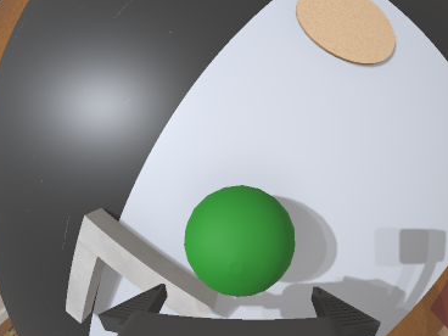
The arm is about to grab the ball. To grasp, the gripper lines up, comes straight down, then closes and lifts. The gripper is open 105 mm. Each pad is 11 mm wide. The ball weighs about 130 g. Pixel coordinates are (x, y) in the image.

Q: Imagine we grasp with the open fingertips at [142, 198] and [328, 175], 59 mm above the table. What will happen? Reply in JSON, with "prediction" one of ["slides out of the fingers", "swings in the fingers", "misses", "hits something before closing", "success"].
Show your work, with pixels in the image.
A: Way in: clear.
Between the pads: nothing. They close 6 mm to the side of it.
Answer: {"prediction": "misses"}
